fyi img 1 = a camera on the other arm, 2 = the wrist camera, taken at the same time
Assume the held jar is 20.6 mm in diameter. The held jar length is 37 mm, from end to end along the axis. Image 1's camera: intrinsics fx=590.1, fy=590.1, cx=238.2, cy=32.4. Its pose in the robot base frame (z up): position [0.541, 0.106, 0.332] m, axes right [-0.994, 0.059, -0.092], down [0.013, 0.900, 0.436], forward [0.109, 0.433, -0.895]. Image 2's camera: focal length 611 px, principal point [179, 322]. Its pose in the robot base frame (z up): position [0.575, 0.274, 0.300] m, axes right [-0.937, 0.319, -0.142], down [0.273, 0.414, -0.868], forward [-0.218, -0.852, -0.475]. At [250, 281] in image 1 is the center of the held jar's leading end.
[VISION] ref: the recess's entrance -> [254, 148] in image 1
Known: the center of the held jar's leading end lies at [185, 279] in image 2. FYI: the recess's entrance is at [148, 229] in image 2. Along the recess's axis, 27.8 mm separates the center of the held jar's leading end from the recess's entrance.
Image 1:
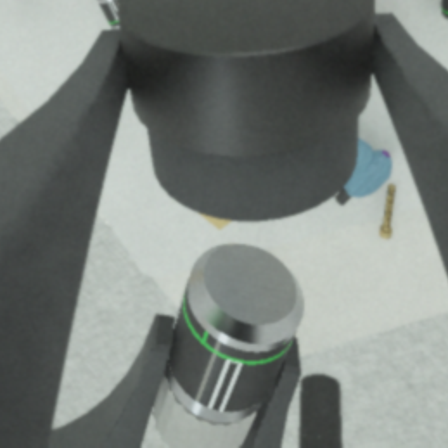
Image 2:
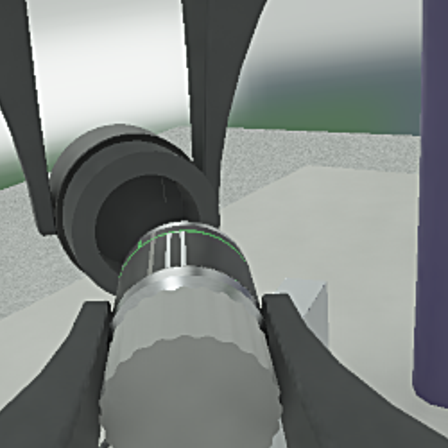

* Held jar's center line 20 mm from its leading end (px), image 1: [221, 356]
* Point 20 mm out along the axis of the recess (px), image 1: [259, 246]
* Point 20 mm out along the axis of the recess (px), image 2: [181, 263]
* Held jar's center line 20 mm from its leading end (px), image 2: [187, 339]
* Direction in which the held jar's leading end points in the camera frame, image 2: [-0.01, -0.46, 0.89]
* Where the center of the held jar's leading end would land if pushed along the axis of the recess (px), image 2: [139, 229]
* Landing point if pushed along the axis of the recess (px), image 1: [241, 150]
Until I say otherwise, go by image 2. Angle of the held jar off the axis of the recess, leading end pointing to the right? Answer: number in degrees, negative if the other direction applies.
18
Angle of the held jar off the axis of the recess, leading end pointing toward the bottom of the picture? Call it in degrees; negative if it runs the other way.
-1
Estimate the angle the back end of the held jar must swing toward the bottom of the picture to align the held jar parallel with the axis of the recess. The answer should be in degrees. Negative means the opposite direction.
-1
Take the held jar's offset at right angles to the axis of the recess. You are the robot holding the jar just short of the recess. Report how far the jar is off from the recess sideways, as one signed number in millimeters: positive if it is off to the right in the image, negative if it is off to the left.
-2.0 mm
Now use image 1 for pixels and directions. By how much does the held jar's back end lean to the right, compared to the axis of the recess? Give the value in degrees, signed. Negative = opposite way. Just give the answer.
-18
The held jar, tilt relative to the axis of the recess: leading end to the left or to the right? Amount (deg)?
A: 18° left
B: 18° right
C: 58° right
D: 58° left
B
